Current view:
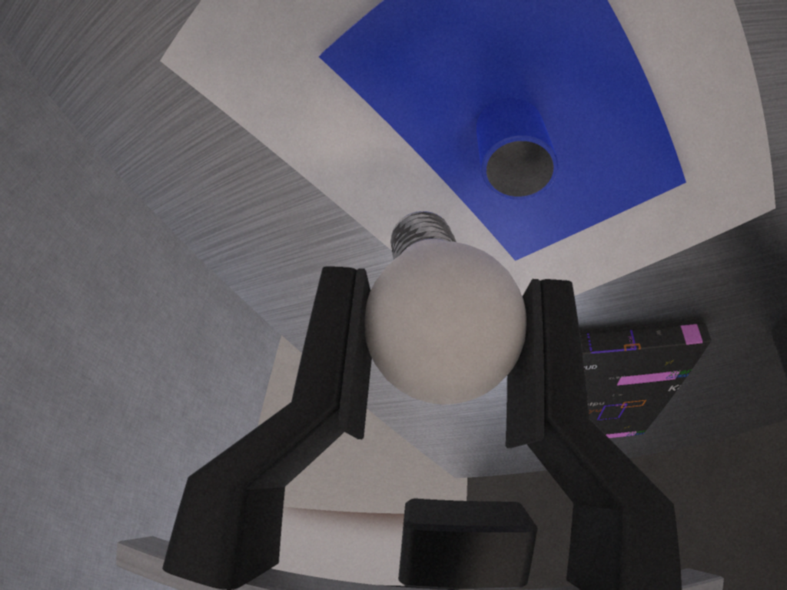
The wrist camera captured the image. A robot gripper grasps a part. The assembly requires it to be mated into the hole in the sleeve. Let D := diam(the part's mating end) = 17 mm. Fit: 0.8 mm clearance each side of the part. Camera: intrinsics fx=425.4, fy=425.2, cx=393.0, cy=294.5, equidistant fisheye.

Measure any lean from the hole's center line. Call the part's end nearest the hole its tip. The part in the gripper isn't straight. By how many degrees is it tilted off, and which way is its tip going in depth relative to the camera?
15.5°, tip away from the camera
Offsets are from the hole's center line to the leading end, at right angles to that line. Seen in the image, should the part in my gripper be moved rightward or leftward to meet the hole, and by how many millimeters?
Rightward, 27.9 mm
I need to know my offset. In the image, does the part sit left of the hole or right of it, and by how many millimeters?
Left of it, 27.9 mm
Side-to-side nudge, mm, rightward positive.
27.9 mm
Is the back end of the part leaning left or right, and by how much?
Right, 12.3°
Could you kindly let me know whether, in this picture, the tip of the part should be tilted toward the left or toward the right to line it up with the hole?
The tip should be tilted toward the right.
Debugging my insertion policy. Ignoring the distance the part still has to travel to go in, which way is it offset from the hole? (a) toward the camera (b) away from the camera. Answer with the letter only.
b
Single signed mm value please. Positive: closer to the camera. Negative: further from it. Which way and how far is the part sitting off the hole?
-11.7
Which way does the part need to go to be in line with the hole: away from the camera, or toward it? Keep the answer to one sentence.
It needs to go toward the camera.
